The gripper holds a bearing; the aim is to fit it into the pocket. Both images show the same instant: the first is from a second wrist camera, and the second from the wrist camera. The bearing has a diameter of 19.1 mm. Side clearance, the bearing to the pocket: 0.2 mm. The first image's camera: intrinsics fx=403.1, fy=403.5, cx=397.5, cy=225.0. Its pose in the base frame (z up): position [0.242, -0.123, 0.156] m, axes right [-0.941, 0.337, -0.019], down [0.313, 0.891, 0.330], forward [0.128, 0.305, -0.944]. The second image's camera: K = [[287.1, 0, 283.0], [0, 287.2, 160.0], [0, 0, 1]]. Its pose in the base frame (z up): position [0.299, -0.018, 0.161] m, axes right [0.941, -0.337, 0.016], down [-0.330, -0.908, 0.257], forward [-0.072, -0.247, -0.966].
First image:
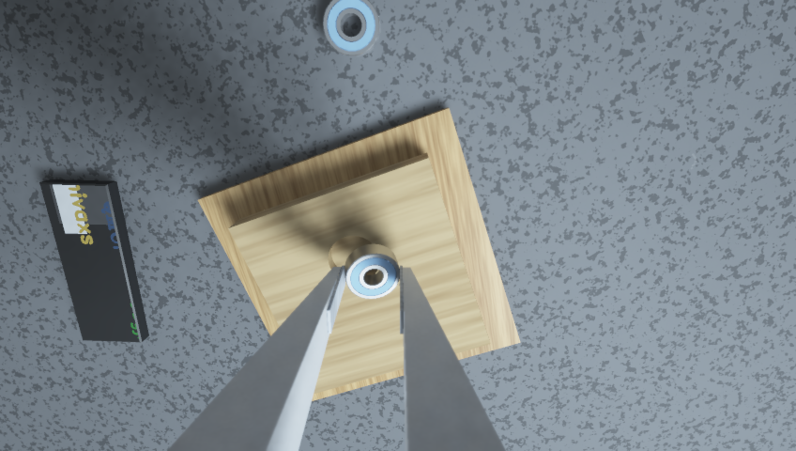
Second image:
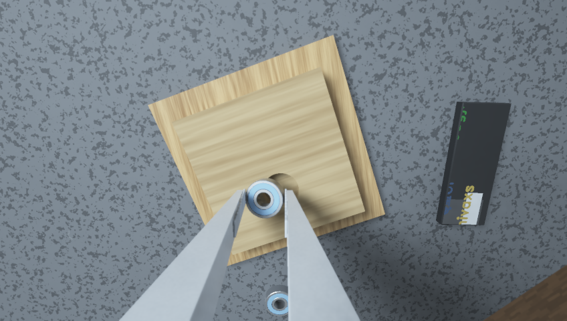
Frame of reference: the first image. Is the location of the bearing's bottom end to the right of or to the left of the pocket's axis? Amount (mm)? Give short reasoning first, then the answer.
Leading end at (371, 266), pocket at (354, 259)
Gap along the axis ≈ 7.0 mm
Pushed straight in, it lands at (372, 258)
Its miss has a component of 17.9 px right
Scale that way ≈ 2.65 px/mm
Offset = 17.9 / 2.65 = 6.8 mm
So: right, 6.8 mm
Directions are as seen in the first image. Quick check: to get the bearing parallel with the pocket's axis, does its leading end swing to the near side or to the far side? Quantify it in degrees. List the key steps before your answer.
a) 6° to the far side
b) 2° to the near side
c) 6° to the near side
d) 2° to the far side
Leading end at (371, 266)
10 mm back along its center line: (374, 283)
If it were straight, that would be at (368, 279)
The difference has a component of 2.8 px to the far side
At about 2.65 px/mm, that's 2.8 / 2.65 = 1.1 mm
Its tail end leans asin(1.1 / 10) = 6° that way, so its leading end points to the near side
So: a
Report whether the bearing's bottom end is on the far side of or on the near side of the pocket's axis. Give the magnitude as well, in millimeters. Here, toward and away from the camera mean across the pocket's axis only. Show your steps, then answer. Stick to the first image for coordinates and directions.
The first image: leading end at (371, 266), pocket at (354, 259)
The second image: leading end at (266, 196), pocket at (280, 190)
Let g be the gap along the axis, d the offset away from the first image's camera, and s the offset to the right in the first image
s ≈ 6.8 mm
In the first image it looks 0.6 mm out along the axis: 0.43 g + 0.9 d - 0.05 s = 0.6
In the second image it looks 2.9 mm out along the axis: 0.36 g - 0.9 d - 0.24 s = 2.9
Solving: g = 6.9 mm, d = -2.3 mm
So: near side, 2.3 mm
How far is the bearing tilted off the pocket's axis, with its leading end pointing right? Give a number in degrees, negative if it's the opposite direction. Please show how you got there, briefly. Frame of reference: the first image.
Leading end at (371, 266)
10 mm back along its center line: (374, 283)
If it were straight, that would be at (368, 279)
The difference has a component of 7.0 px right
At about 2.95 px/mm, that's 7.0 / 2.95 = 2.4 mm
Its tail end leans asin(2.4 / 10) = 14° that way, so its leading end points left
So: -14
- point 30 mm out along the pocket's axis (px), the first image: (342, 299)
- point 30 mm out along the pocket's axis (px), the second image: (281, 215)
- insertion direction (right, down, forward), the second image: [-0.02, -0.26, 0.97]
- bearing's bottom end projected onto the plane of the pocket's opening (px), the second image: (267, 191)
